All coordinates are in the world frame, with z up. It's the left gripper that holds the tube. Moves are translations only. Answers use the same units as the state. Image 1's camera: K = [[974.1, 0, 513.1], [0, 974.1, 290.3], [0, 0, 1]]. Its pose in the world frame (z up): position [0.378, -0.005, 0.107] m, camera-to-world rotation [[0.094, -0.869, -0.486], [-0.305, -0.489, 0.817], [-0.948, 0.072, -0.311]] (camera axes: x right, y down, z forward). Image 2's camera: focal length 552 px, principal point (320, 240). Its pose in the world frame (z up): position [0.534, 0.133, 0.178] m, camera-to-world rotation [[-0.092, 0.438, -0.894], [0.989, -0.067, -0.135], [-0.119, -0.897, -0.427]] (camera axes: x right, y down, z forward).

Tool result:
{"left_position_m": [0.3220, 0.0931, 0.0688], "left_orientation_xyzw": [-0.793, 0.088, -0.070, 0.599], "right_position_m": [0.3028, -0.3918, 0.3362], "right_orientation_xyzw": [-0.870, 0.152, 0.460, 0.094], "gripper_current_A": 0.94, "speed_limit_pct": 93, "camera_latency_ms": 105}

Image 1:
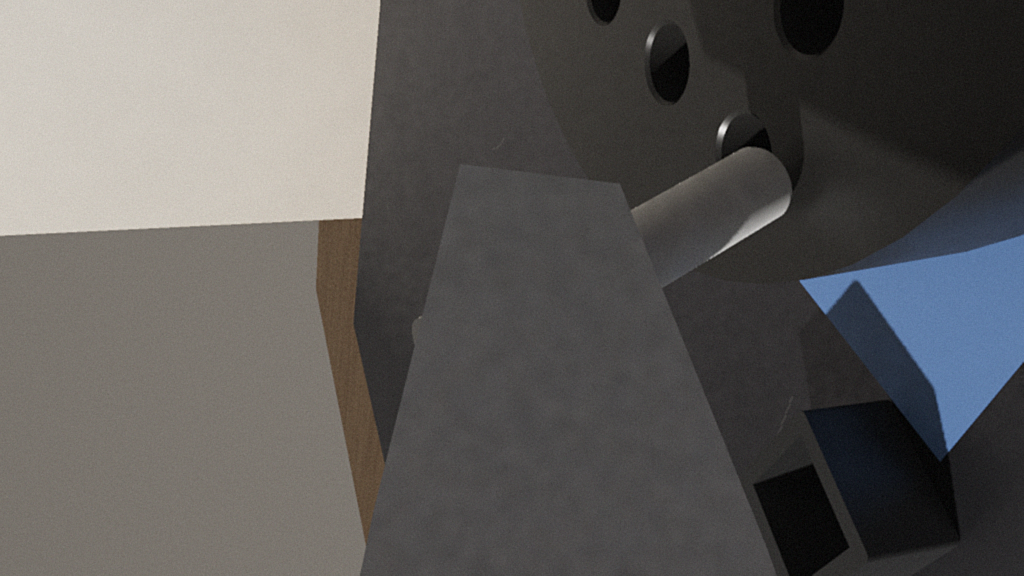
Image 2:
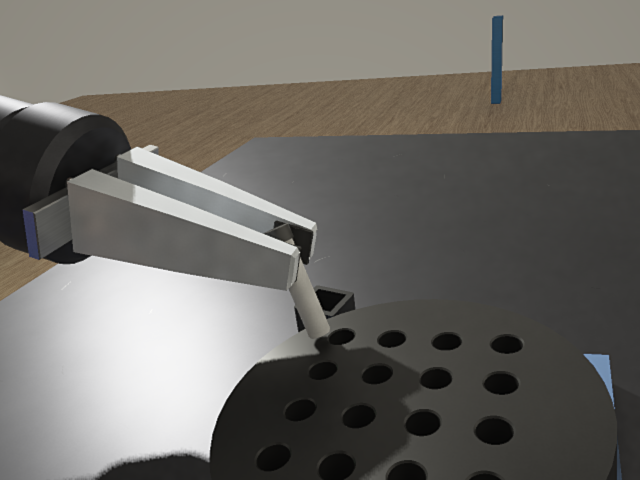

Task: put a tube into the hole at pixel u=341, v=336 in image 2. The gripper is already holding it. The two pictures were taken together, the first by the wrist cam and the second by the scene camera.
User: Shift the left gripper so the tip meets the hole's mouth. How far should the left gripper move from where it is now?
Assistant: [-0.0005, 0.0094, -0.0021]
